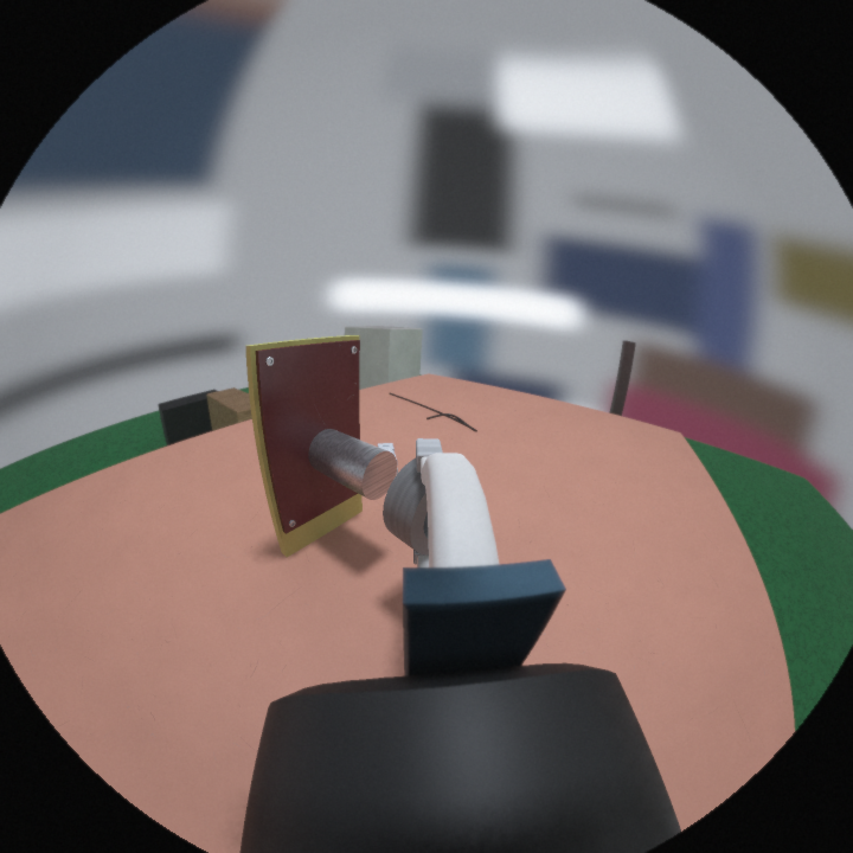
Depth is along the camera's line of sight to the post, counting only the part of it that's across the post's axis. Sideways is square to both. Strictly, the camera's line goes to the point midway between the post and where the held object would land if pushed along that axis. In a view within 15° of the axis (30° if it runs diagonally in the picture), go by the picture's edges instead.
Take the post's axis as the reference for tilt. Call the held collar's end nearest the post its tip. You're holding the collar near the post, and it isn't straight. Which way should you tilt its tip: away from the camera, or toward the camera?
toward
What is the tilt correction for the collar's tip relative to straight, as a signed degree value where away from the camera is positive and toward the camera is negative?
-9°
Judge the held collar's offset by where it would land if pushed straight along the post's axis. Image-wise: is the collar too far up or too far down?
Too far down
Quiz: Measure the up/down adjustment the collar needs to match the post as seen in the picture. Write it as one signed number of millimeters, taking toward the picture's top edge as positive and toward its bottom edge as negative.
+1.5 mm
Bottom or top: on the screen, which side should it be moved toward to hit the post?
top
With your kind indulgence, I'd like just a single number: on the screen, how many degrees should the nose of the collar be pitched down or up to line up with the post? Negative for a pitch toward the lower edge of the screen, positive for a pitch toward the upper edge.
-5°
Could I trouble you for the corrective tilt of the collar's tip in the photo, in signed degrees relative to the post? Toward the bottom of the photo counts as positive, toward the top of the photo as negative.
+5°
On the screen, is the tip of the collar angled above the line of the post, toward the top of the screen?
Yes
